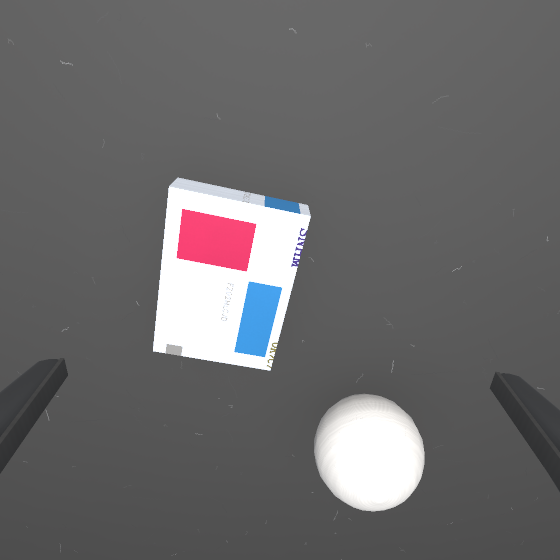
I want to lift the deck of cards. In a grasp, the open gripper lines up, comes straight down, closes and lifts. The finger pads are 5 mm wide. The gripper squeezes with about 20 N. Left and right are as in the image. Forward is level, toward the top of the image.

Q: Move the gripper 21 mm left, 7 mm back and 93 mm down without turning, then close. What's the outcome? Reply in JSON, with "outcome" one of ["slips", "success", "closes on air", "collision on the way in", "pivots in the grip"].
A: {"outcome": "success"}

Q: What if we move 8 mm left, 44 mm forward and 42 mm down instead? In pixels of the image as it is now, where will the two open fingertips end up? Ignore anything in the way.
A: (72, 143) and (430, 160)

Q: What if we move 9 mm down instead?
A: (82, 344) and (475, 357)

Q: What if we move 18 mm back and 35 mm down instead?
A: (128, 342) and (430, 352)

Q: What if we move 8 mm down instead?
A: (80, 346) and (477, 359)
